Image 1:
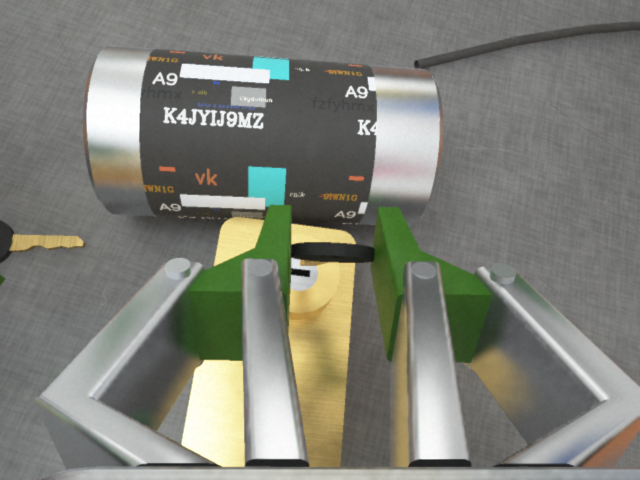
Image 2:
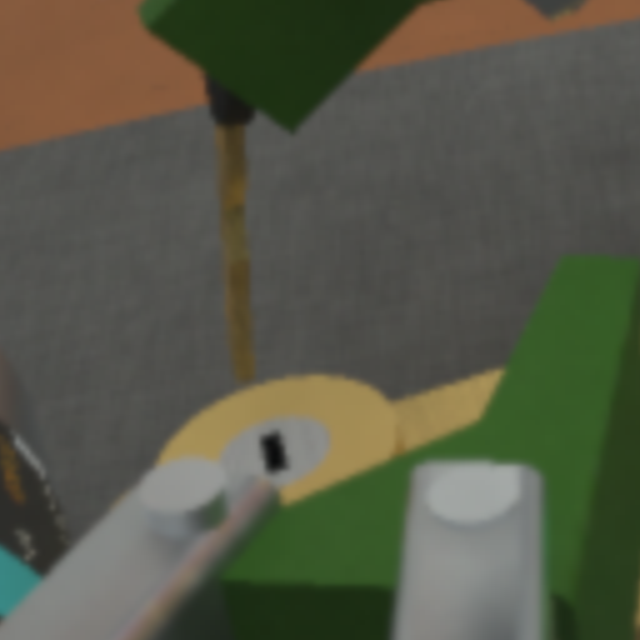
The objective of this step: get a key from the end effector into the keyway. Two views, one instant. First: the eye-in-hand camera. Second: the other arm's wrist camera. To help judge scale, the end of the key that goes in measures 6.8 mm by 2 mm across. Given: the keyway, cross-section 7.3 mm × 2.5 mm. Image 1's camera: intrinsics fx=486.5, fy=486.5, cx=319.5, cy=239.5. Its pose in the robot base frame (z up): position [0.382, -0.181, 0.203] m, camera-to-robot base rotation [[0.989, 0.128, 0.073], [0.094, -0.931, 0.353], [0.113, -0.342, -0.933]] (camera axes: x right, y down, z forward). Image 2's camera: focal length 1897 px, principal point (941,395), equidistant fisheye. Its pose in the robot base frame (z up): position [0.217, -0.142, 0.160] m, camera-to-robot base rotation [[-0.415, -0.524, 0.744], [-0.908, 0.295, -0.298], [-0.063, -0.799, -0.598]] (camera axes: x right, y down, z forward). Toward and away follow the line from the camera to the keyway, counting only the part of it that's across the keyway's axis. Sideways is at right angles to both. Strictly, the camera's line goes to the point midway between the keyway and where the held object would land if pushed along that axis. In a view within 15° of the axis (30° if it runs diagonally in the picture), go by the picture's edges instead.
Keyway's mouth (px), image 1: (299,272)
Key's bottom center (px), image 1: (303,262)
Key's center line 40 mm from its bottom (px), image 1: (334,252)
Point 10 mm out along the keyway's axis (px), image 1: (301,263)
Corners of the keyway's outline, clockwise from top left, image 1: (289,267), (310,270), (309,277), (288,274)
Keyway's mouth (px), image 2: (274,453)
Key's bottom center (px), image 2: (244,377)
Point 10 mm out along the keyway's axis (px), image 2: (248,377)
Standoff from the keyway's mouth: 9.9 mm
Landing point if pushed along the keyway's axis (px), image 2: (269,451)
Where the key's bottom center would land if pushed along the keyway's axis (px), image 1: (300,271)

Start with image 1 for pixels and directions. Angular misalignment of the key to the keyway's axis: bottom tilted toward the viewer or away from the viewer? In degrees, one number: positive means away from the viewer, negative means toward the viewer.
11.6

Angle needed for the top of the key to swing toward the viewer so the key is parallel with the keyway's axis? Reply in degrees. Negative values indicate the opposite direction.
-11.6

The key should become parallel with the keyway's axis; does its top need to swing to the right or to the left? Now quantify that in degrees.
Left, 9.6 degrees

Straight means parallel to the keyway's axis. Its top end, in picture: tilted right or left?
right

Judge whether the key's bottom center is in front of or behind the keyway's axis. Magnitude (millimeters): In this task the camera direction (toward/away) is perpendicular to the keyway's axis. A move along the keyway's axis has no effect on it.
Behind, 0.5 mm

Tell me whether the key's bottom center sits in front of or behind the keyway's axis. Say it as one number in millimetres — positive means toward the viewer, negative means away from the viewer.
-0.5

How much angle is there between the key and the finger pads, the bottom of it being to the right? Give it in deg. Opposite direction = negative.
-10.7
